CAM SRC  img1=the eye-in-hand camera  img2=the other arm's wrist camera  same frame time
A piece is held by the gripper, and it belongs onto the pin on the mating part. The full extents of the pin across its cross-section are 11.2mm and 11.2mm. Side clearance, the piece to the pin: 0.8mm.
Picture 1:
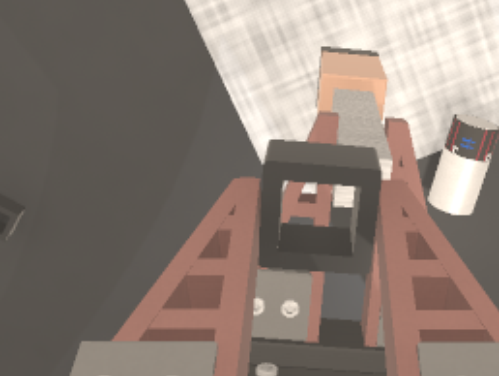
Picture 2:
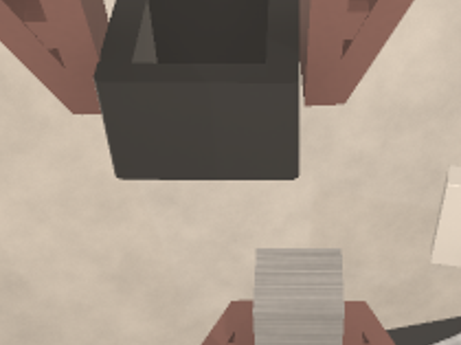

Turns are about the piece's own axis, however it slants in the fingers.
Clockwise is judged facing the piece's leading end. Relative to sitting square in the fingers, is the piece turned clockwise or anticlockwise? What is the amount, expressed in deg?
Anticlockwise, 4 degrees
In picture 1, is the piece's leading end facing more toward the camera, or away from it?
Away
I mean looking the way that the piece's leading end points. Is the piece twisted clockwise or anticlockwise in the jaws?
Clockwise
